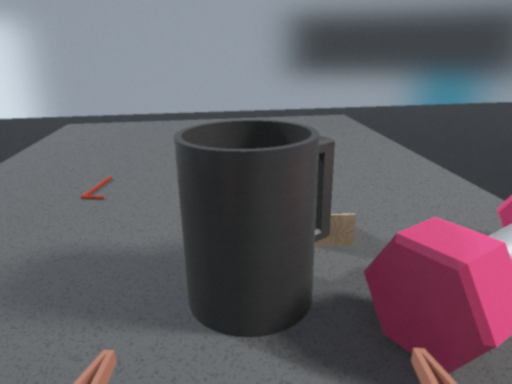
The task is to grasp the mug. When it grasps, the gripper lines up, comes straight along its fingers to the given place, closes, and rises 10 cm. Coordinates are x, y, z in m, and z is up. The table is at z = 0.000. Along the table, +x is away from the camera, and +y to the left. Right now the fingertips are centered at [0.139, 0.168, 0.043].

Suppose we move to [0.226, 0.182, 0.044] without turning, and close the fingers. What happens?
It's held firmly, and lifts cleanly.
